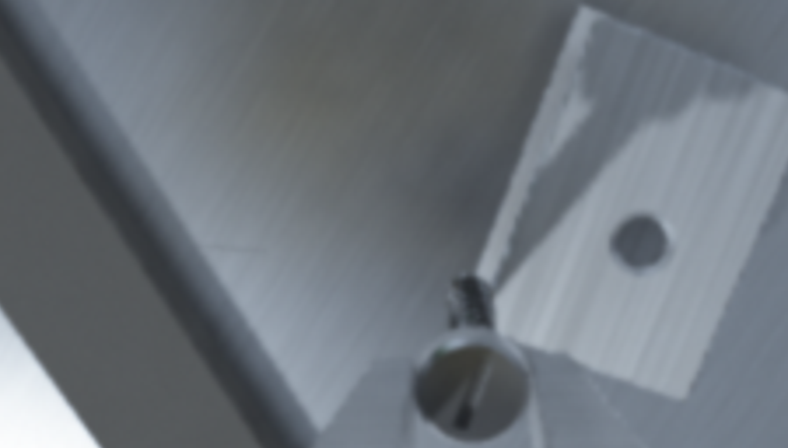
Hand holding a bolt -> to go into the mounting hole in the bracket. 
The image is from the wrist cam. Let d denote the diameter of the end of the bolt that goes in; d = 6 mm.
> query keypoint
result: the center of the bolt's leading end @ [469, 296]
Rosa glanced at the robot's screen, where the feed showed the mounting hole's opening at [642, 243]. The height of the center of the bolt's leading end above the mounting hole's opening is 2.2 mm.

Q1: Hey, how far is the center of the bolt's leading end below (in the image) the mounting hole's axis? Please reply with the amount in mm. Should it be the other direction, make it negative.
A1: +5.9

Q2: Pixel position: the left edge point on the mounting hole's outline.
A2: [616, 244]

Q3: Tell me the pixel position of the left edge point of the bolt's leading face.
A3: [446, 296]

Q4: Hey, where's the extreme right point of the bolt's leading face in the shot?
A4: [493, 295]

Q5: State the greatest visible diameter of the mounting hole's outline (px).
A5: 53 px

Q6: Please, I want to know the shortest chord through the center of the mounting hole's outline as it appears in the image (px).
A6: 51 px

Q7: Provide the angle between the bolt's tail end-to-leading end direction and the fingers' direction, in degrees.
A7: 0°

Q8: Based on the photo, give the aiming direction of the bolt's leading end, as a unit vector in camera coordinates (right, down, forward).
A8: [-0.06, -0.27, 0.96]

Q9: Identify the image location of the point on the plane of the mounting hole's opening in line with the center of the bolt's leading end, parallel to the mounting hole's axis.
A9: [469, 291]

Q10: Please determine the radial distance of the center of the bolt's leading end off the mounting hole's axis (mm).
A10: 22.8 mm
